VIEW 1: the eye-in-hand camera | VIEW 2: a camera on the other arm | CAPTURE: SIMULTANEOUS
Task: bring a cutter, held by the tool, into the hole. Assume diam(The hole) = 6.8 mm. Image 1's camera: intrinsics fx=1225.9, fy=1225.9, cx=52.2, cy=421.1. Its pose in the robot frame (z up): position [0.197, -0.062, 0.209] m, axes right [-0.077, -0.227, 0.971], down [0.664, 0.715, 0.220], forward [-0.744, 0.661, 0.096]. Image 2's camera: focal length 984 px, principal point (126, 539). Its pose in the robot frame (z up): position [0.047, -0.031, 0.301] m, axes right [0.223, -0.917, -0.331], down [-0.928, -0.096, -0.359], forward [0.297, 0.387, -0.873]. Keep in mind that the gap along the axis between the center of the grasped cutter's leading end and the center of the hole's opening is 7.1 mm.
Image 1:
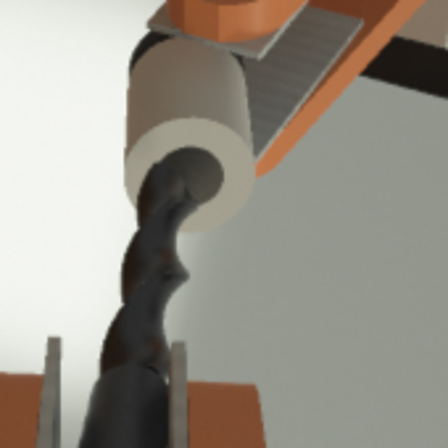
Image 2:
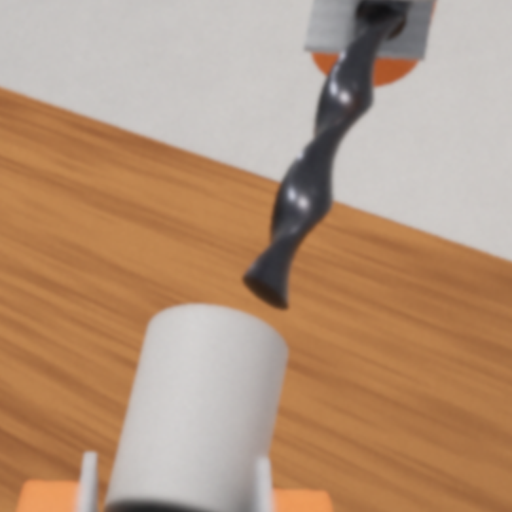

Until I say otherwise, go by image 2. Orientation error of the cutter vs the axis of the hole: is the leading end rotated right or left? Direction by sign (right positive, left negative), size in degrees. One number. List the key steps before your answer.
Leading end at (265, 293)
30 mm back along its center line: (359, 67)
If it were straight, that would be at (317, 39)
The difference has a component of 47.3 px right
At about 9.78 px/mm, that's 47.3 / 9.78 = 4.8 mm
Its rear end leans asin(4.8 / 30) = 9° that way, so its leading end points left
Answer: -9
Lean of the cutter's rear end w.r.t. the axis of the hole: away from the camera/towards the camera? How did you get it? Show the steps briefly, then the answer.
Leading end at (265, 293)
30 mm back along its center line: (359, 67)
If it were straight, that would be at (317, 39)
The difference has a component of 15.8 px away from the camera
At about 7.7 px/mm, that's 15.8 / 7.7 = 2.1 mm
Its rear end leans asin(2.1 / 30) = 4° that way, so its leading end points towards the camera
Answer: Away
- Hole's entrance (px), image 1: (189, 177)
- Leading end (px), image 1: (171, 186)
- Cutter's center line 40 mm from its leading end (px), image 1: (127, 423)
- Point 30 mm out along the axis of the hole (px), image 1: (195, 373)
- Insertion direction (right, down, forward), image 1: [0.06, -0.67, 0.74]
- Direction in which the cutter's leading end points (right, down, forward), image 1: [0.15, -0.54, 0.83]
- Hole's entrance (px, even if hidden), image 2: (217, 344)
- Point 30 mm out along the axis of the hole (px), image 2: (275, 77)
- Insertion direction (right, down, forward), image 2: [-0.22, 0.93, -0.29]
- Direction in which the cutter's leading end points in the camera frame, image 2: [-0.37, 0.86, -0.34]
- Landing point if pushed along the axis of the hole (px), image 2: (251, 359)
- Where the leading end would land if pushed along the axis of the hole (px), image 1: (170, 147)
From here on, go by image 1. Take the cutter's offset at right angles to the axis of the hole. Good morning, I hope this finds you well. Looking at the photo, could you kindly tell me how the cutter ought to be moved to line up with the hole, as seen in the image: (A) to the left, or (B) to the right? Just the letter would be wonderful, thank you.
B
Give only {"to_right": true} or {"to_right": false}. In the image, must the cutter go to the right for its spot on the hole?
{"to_right": true}
